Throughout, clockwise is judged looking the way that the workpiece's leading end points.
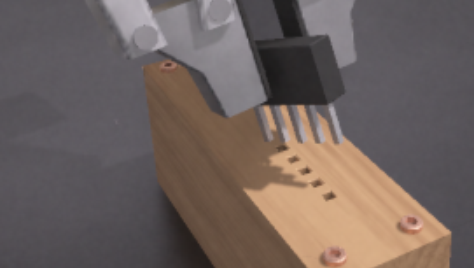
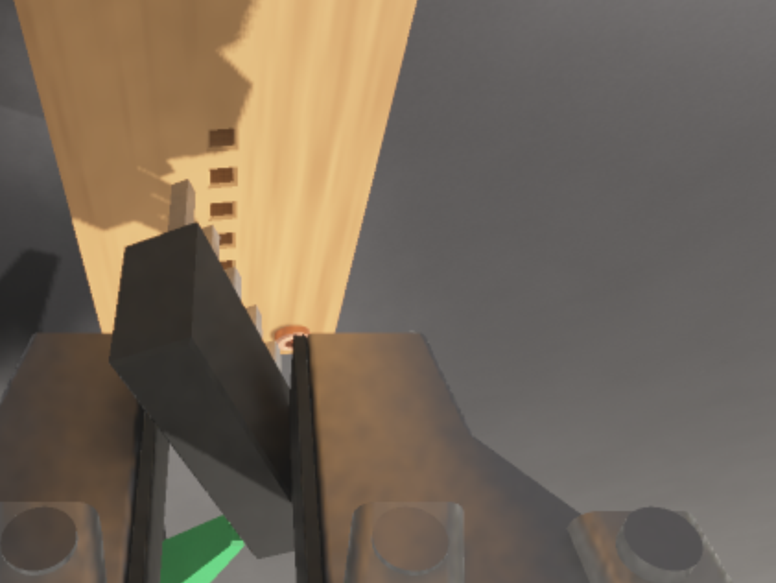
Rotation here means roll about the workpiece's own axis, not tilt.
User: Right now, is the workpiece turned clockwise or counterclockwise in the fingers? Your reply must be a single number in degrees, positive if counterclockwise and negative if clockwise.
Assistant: 23
